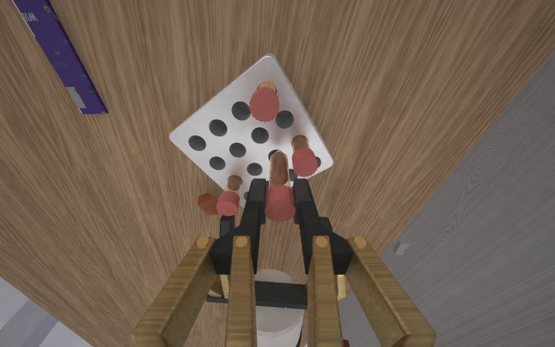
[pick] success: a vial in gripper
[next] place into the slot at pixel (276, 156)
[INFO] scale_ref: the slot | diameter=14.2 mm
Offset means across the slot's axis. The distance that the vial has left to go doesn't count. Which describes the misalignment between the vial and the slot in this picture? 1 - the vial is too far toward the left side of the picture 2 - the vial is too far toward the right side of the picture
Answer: 2

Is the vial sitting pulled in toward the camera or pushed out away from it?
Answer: Pulled in toward the camera, 8.6 mm.

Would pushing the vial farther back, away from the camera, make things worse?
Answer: No

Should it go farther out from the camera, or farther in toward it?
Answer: Farther out from the camera, 8.6 mm.
